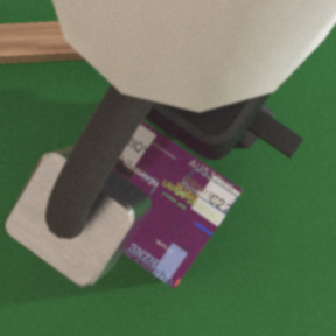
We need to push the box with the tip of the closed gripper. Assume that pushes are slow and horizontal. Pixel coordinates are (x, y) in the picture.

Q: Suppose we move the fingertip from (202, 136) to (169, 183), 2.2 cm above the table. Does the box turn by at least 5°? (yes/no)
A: no
